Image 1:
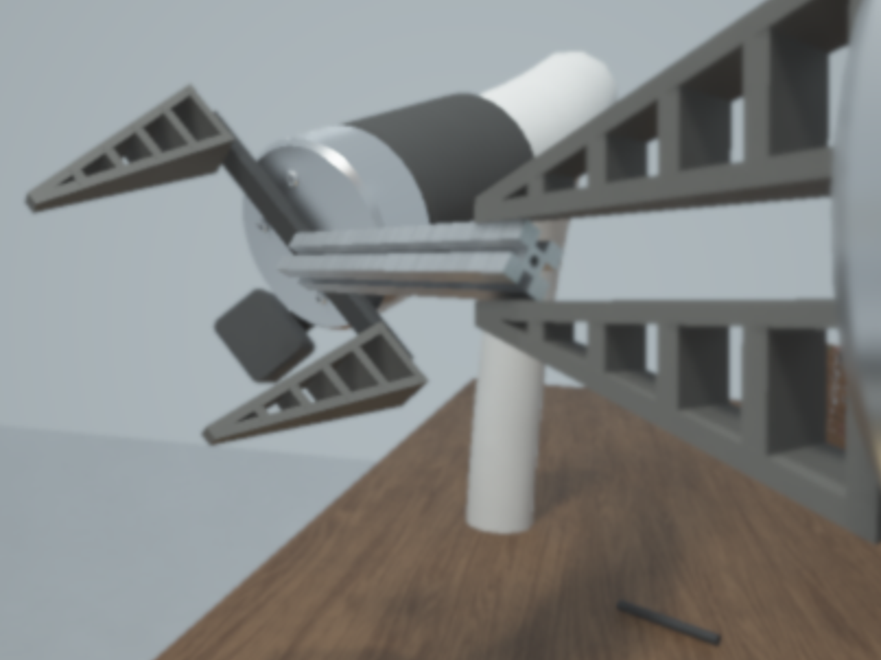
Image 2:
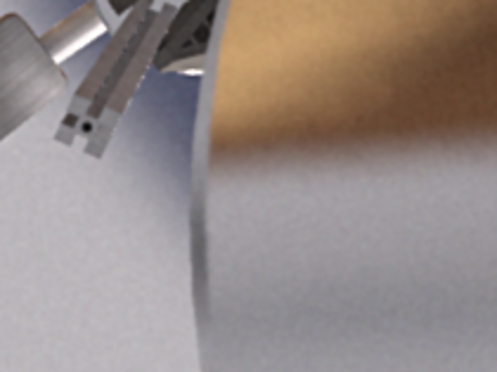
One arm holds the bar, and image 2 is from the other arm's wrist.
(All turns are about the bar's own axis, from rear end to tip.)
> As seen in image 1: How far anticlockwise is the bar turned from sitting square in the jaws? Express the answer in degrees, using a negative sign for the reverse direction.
-30
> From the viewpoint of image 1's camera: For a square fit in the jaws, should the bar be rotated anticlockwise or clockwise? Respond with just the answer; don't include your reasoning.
Anticlockwise
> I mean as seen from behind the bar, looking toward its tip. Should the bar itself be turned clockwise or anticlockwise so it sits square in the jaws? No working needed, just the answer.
Anticlockwise
